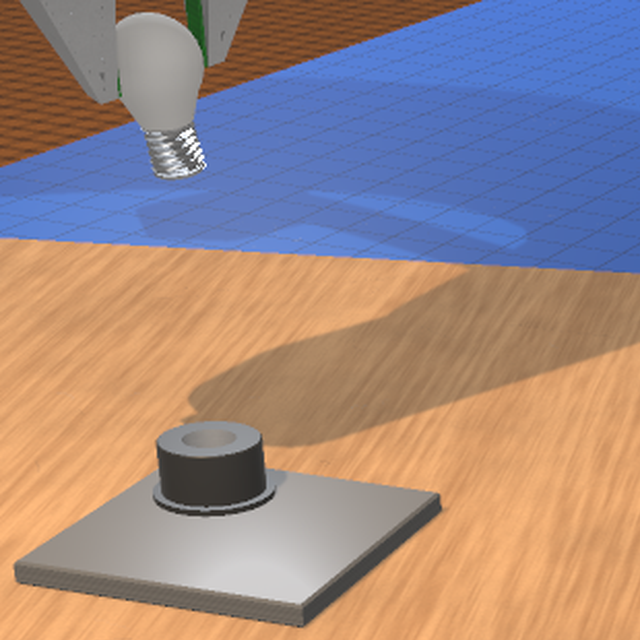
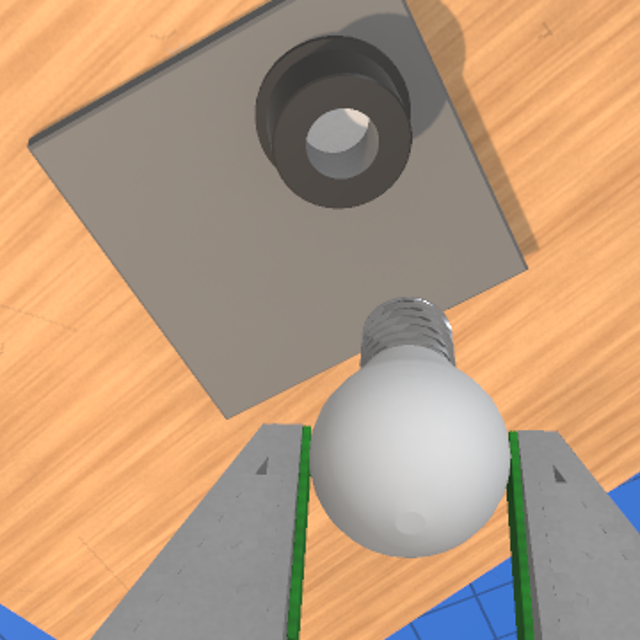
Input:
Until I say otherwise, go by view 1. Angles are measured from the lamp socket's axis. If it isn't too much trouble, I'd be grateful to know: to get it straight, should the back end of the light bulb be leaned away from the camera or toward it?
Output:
Away
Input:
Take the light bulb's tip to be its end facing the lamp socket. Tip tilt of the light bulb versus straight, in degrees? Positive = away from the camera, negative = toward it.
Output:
+5.3°
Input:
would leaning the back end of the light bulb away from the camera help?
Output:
yes
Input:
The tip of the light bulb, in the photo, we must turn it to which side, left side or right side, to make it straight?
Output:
left
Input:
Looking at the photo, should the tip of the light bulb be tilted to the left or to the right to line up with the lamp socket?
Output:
To the left.
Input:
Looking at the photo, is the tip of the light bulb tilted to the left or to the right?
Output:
To the right.
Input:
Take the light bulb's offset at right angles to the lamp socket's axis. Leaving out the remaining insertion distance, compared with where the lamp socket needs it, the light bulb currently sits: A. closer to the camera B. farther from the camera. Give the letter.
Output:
B
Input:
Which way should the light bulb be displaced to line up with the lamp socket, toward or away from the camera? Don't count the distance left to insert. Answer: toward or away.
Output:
toward
